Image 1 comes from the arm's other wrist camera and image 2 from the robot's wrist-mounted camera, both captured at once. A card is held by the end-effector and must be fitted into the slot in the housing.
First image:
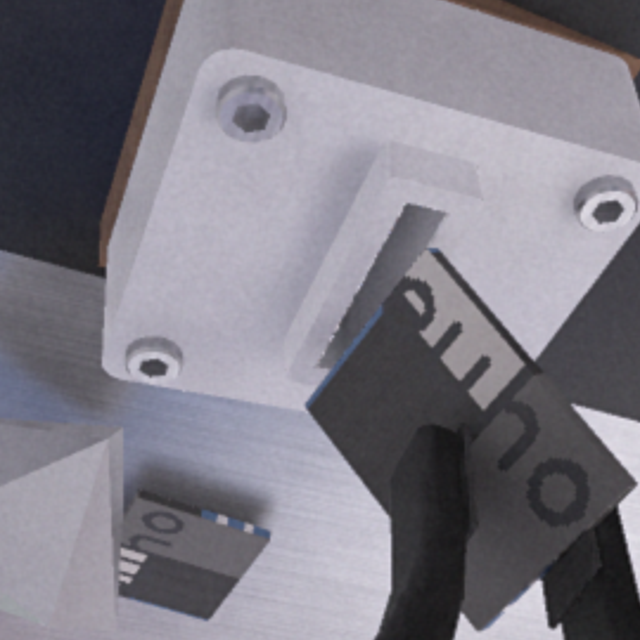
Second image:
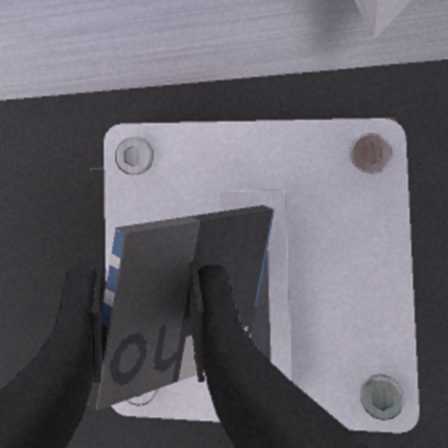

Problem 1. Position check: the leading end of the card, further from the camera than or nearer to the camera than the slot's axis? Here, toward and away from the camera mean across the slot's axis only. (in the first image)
further
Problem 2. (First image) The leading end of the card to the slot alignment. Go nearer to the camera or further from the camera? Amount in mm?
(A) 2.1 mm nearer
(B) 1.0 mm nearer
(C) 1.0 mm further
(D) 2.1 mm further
A
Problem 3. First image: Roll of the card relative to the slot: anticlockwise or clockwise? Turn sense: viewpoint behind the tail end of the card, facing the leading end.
clockwise
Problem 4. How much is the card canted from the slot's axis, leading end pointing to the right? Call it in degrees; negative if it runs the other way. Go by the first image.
-29.8
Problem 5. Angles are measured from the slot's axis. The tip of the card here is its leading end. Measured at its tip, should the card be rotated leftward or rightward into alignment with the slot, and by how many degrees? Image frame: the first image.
Rightward, 29.8°
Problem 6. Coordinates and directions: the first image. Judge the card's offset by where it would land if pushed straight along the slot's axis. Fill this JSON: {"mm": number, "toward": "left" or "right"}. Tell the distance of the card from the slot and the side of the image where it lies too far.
{"mm": 1.5, "toward": "left"}
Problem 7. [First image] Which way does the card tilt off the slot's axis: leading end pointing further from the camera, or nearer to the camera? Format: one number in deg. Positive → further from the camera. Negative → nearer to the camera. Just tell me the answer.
-14.7
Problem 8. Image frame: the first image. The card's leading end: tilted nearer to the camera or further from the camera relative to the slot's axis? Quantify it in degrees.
nearer, 14.7°
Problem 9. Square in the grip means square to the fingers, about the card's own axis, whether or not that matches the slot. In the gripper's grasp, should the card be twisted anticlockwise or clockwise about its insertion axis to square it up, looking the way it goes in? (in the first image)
Anticlockwise
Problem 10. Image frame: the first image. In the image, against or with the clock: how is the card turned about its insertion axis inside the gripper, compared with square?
with the clock
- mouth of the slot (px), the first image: (377, 296)
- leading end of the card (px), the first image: (367, 329)
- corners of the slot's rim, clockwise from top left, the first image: (406, 204), (447, 214), (352, 375), (316, 368)
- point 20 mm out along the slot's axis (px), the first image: (395, 449)
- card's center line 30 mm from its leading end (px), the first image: (542, 546)
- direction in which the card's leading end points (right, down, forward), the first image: [-0.59, -0.75, 0.29]
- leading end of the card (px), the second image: (255, 281)
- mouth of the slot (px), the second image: (254, 294)
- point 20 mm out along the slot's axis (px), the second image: (245, 322)
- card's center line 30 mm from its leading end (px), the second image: (116, 317)
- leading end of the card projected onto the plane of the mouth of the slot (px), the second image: (257, 278)
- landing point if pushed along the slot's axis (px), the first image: (365, 311)
